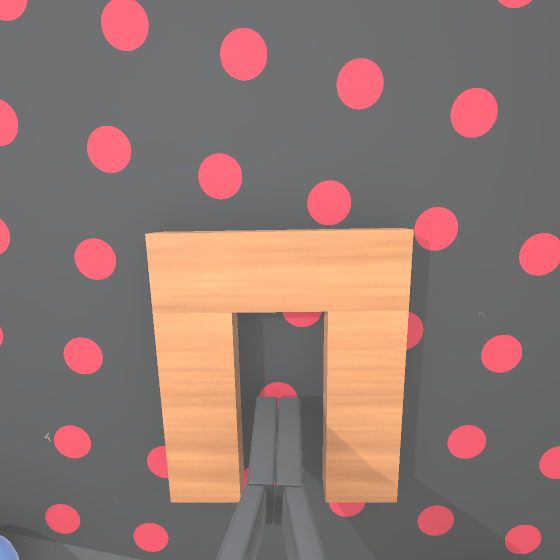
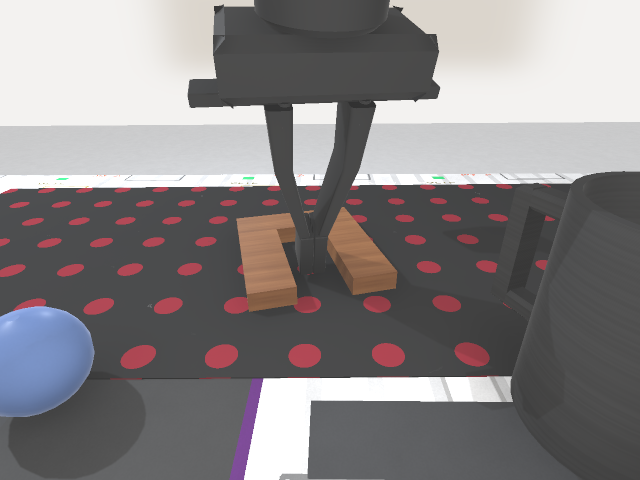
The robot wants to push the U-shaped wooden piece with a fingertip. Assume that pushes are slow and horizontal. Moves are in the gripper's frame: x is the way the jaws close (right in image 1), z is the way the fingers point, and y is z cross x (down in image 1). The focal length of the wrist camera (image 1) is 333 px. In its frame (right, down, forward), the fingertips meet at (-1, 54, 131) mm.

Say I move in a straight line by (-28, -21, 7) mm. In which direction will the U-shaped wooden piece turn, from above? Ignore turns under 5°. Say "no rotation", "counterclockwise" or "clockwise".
clockwise

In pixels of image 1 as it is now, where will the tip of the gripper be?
(205, 362)

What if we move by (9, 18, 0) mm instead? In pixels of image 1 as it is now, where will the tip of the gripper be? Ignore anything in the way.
(297, 447)
